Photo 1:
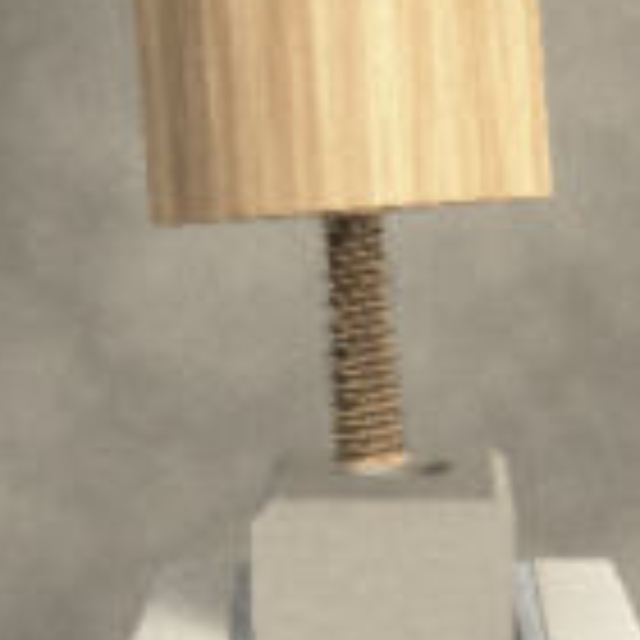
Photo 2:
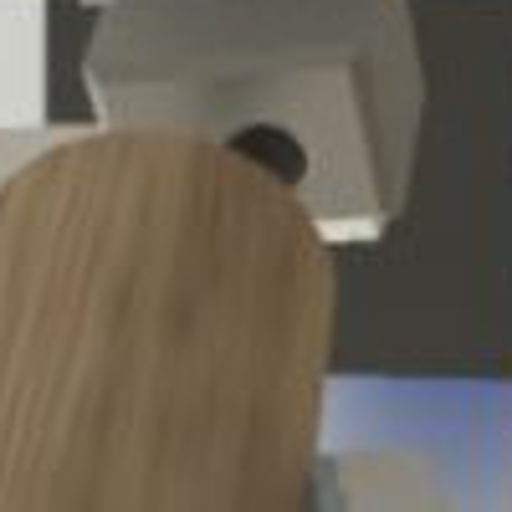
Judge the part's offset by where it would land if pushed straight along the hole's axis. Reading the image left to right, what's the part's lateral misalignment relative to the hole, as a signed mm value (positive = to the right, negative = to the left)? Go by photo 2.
-7.6 mm

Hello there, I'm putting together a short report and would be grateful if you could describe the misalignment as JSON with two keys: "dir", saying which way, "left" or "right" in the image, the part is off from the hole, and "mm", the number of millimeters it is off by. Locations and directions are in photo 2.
{"dir": "left", "mm": 7.6}

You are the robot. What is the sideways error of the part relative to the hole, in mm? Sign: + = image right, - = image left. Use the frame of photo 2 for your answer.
-7.6 mm

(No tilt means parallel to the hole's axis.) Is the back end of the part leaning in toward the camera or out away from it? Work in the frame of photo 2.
toward

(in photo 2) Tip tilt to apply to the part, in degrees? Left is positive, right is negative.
-2.8°

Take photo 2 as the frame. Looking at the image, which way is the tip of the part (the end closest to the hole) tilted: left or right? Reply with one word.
left

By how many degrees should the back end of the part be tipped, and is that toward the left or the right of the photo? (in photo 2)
2.8°, toward the left.
